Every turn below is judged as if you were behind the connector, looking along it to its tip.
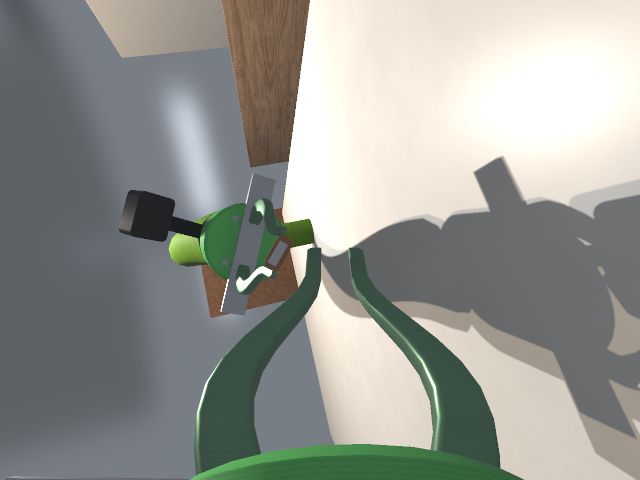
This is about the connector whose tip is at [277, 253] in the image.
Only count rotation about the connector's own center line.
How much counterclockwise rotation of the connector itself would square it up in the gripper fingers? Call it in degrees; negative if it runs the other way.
-17

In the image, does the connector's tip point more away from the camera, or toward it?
toward

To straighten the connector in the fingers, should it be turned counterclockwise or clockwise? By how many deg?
clockwise, 17°
